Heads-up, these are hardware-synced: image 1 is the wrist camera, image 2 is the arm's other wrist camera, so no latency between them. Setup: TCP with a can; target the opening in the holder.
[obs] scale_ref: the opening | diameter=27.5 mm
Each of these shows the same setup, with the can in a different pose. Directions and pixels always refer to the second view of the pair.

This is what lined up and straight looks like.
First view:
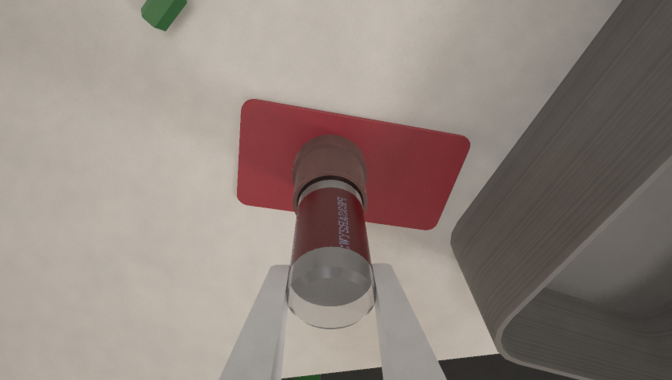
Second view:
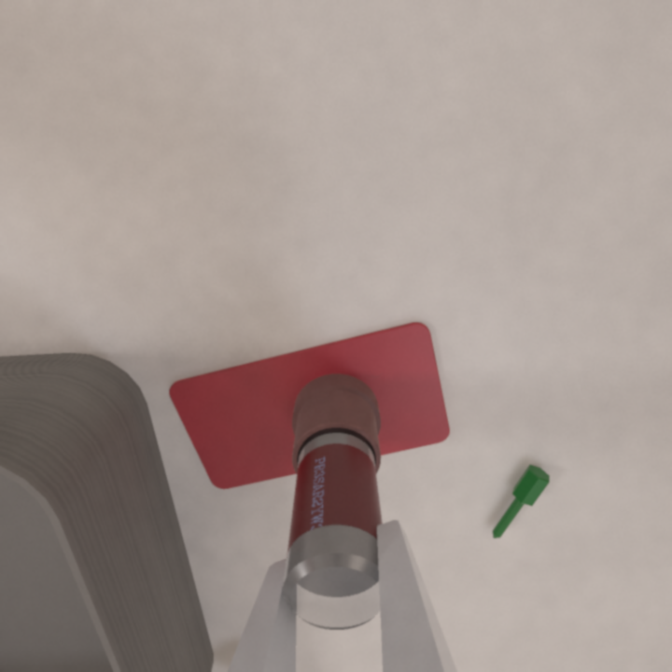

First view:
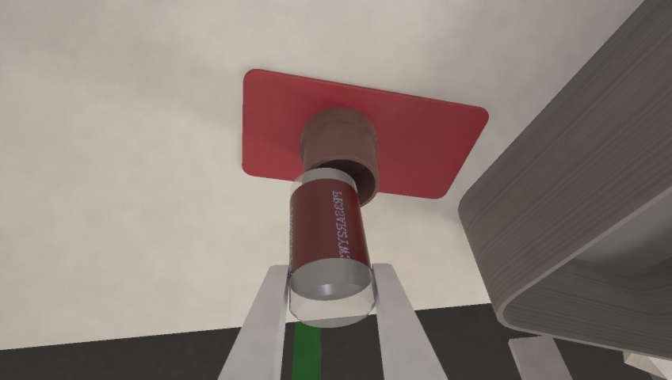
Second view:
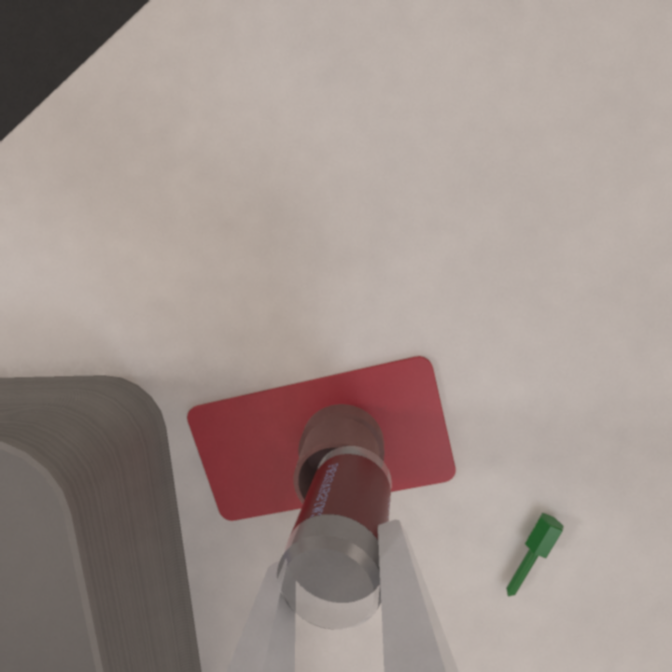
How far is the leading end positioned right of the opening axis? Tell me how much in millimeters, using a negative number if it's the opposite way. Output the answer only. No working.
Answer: 6.0
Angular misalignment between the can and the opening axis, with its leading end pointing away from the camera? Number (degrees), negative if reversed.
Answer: 0
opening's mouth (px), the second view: (336, 483)
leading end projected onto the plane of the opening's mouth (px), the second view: (354, 476)
